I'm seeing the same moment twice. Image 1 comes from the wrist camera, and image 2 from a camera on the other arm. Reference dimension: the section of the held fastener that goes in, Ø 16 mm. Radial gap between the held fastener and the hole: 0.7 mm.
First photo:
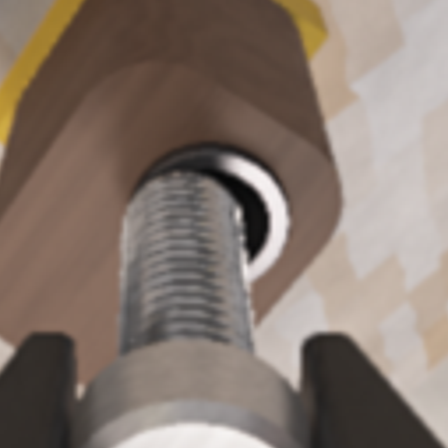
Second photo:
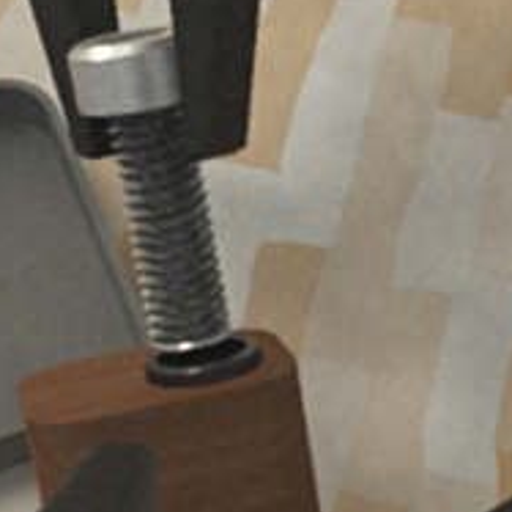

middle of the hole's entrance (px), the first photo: (208, 225)
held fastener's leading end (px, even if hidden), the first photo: (182, 222)
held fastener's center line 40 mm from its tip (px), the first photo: (187, 404)
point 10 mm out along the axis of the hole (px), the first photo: (210, 261)
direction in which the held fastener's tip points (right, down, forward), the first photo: [0.02, -0.52, 0.86]
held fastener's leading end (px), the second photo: (192, 338)
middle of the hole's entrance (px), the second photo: (201, 352)
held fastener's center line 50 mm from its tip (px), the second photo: (141, 75)
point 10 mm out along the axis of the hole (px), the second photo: (192, 300)
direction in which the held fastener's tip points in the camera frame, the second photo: [0.17, 0.94, 0.30]
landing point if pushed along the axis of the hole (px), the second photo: (193, 348)
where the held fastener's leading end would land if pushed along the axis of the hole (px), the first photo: (181, 216)
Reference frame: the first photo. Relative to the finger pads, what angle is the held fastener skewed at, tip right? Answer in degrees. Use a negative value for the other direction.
0
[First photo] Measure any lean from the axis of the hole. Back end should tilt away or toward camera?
toward
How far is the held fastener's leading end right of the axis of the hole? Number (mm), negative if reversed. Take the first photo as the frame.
-4
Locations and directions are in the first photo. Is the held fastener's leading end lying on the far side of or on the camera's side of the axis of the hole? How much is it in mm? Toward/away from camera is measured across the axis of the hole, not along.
camera's side, 2 mm
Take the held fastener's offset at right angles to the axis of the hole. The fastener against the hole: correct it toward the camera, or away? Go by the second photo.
toward the camera
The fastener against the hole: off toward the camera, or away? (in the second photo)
away
